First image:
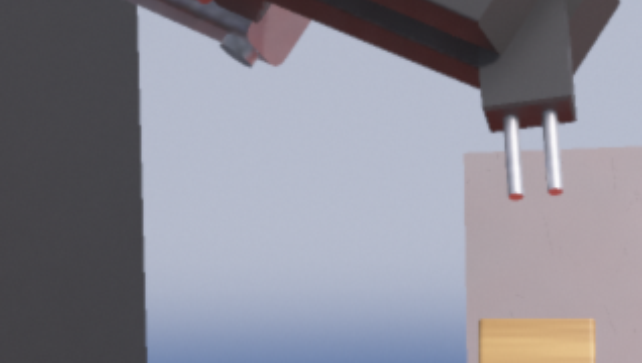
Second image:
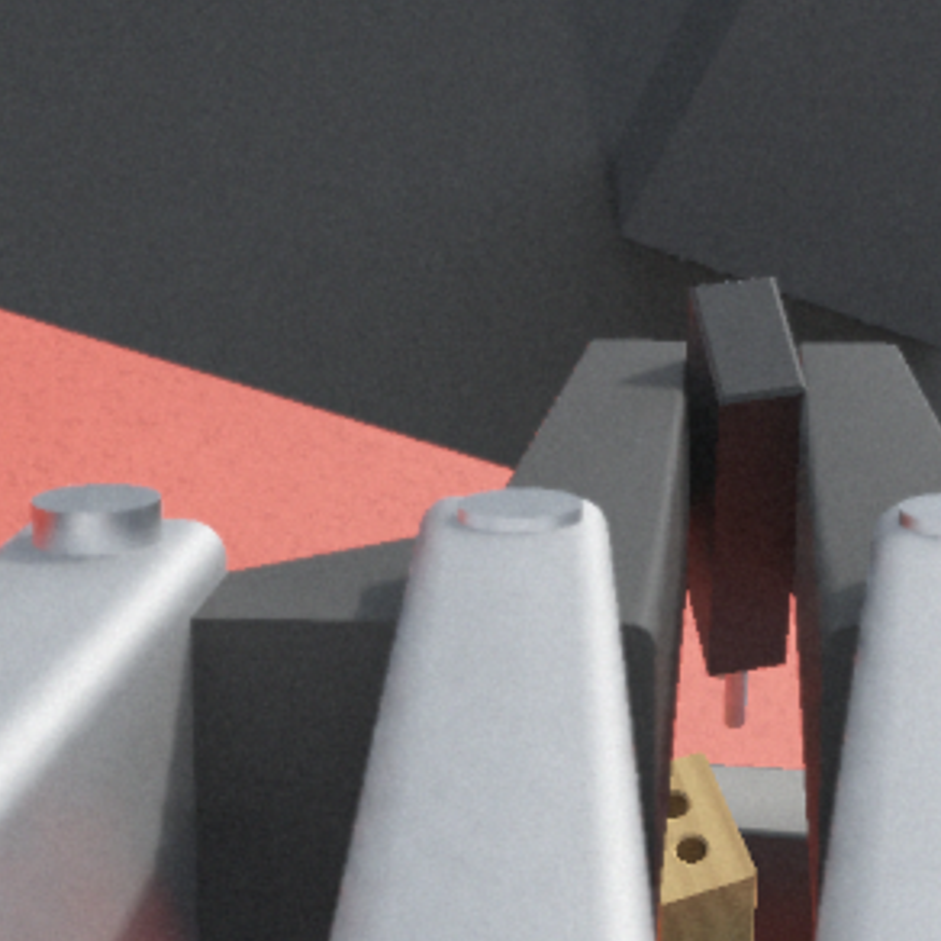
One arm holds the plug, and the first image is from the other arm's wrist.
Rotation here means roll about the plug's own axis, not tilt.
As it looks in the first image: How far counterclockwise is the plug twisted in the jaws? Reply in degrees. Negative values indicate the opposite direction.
-12
